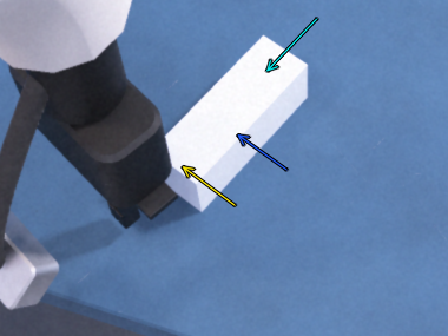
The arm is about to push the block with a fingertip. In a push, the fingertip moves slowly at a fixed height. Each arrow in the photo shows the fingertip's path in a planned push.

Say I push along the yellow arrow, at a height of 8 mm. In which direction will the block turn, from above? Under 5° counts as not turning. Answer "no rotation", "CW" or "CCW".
CW
